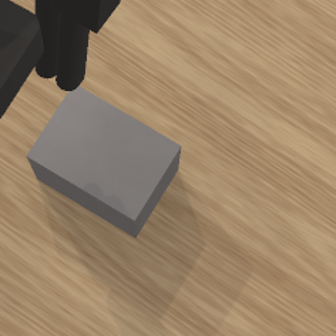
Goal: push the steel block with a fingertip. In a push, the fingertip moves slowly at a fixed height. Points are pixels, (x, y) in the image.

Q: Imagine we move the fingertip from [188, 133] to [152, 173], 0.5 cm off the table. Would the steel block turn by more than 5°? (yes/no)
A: yes
